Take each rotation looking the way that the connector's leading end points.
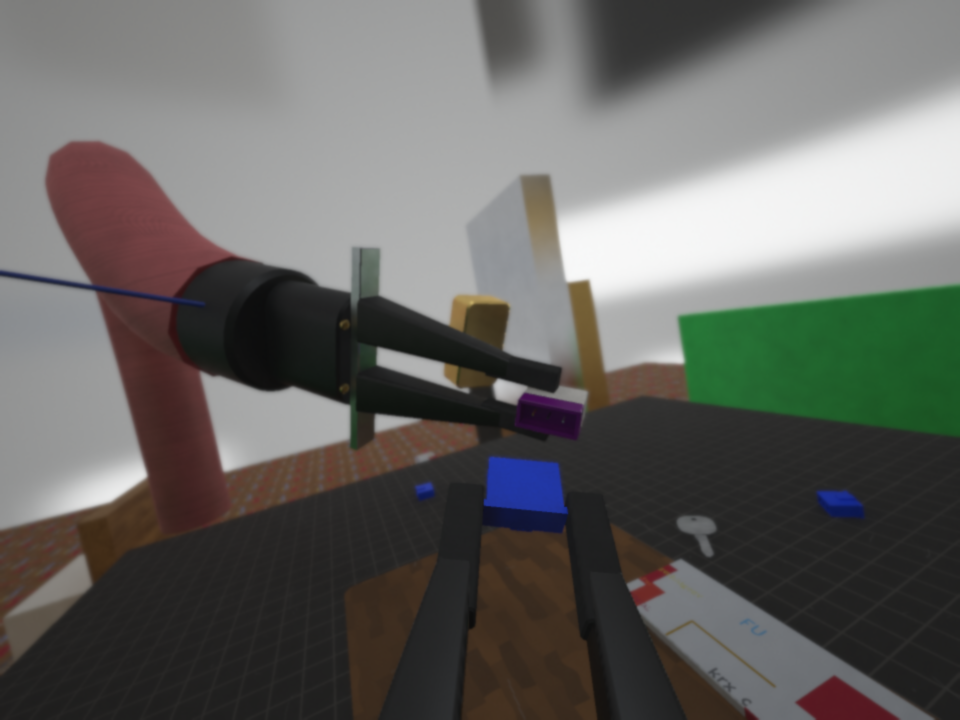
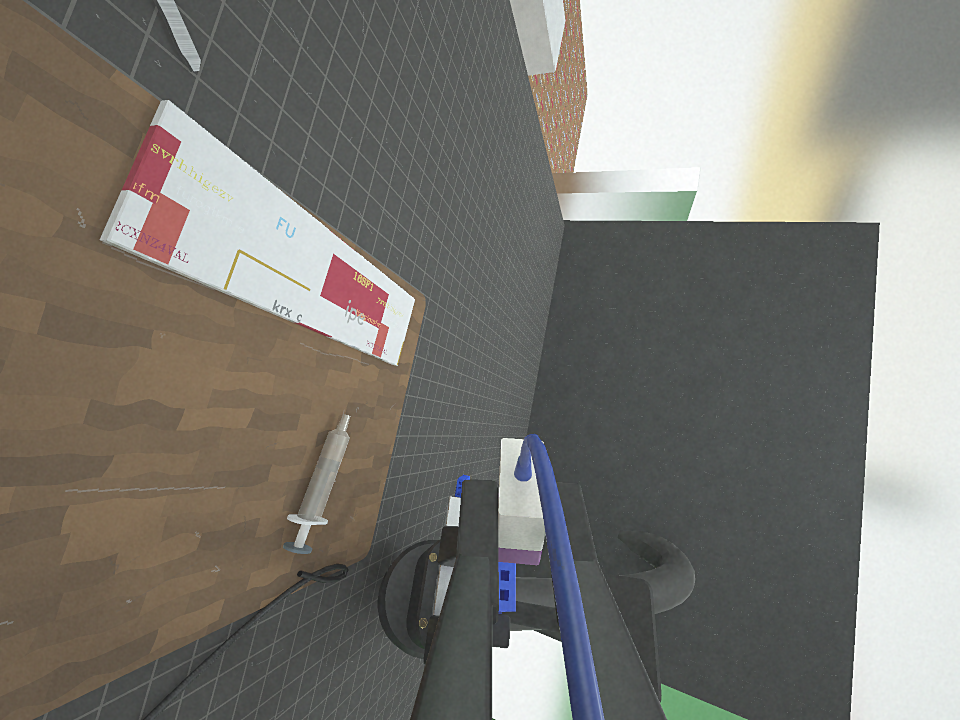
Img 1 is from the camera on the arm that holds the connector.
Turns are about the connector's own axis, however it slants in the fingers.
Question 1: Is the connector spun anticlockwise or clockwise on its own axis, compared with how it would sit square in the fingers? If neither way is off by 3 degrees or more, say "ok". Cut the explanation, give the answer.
ok
